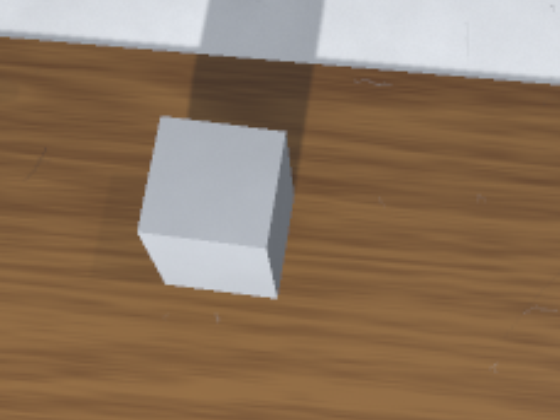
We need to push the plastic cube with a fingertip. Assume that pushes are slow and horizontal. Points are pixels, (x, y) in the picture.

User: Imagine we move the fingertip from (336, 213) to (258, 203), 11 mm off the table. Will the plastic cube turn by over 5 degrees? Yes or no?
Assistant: Yes
